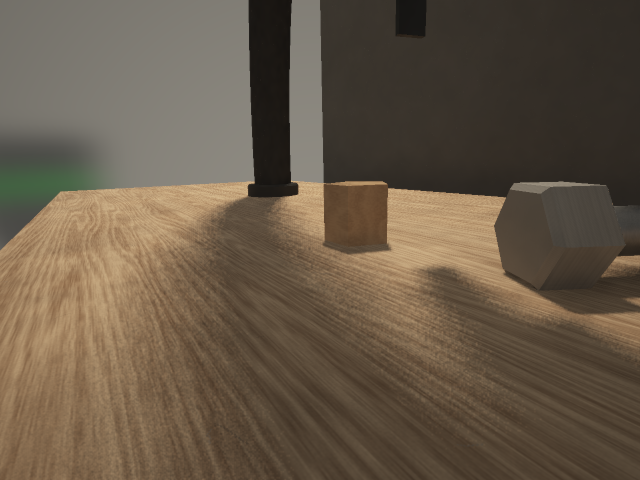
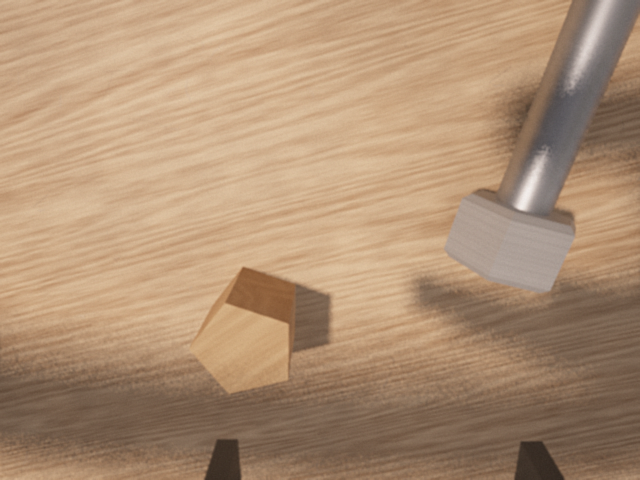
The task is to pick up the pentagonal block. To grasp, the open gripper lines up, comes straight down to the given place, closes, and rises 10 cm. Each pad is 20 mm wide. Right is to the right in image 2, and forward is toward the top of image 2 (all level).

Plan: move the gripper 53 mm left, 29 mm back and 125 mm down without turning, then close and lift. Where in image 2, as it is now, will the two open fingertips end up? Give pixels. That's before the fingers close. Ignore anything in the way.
(187, 316) and (305, 316)

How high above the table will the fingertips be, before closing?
13 mm

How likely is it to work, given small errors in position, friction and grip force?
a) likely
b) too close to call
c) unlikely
a
